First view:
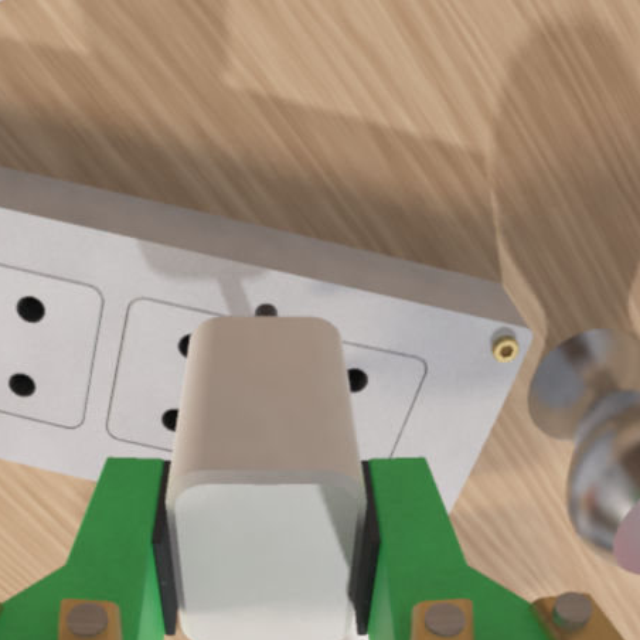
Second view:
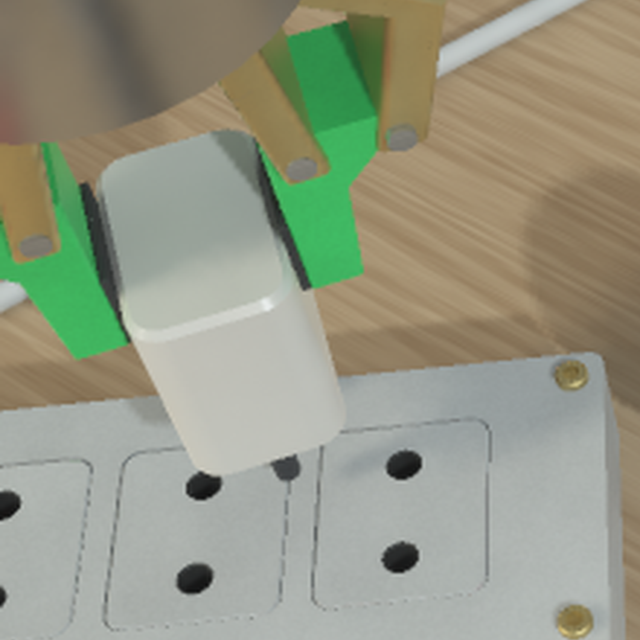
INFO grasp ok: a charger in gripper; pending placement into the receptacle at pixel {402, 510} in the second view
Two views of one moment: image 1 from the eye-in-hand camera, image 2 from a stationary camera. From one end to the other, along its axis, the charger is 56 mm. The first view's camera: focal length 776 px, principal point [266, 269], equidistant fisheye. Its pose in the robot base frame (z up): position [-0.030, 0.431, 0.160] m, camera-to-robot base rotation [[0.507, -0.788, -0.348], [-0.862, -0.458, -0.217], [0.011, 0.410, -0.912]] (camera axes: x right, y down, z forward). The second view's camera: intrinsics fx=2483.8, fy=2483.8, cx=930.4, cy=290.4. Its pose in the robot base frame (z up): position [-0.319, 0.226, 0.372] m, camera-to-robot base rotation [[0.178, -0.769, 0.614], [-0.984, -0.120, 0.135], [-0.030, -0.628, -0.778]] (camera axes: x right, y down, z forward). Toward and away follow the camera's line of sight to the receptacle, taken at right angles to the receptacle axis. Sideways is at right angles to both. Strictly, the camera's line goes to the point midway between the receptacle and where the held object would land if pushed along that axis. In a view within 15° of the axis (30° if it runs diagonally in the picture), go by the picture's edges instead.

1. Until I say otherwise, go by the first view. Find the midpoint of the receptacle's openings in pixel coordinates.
[340, 416]

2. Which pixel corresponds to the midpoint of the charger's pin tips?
[266, 354]

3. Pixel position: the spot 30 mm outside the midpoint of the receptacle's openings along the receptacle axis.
[354, 509]

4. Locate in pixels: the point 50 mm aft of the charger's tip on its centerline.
[266, 544]

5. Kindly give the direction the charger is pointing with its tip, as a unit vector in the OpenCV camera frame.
[0.00, -0.45, 0.89]

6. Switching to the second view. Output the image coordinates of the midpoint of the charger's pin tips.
[277, 428]

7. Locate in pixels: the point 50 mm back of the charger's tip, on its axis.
[201, 252]

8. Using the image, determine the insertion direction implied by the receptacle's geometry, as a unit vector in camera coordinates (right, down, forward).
[0.03, 0.63, 0.78]

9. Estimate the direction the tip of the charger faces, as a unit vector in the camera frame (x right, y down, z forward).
[0.02, 0.59, 0.81]

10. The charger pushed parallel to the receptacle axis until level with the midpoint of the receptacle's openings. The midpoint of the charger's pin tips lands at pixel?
[286, 450]

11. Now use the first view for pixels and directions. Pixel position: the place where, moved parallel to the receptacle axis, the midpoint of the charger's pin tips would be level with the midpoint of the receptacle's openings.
[265, 337]

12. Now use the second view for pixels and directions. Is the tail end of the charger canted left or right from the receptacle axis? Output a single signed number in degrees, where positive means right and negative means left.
-1

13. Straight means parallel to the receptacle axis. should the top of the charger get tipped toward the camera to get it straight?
no

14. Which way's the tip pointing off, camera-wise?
Away from the camera.

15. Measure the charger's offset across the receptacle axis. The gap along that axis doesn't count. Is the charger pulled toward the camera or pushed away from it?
pushed

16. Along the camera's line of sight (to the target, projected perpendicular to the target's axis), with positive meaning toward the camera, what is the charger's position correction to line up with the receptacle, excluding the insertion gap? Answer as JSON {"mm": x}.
{"mm": 21.0}

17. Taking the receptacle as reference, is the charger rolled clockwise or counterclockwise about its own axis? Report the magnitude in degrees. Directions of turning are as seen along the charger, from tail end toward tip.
Counterclockwise, 14°

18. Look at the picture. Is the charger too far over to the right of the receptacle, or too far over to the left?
left

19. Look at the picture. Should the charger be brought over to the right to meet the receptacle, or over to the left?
right

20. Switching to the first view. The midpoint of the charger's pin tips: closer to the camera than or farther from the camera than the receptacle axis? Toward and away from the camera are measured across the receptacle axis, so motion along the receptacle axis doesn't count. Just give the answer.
Closer

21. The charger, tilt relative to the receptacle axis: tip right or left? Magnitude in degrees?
Right, 1°

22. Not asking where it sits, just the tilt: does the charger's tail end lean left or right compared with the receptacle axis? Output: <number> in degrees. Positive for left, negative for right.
1
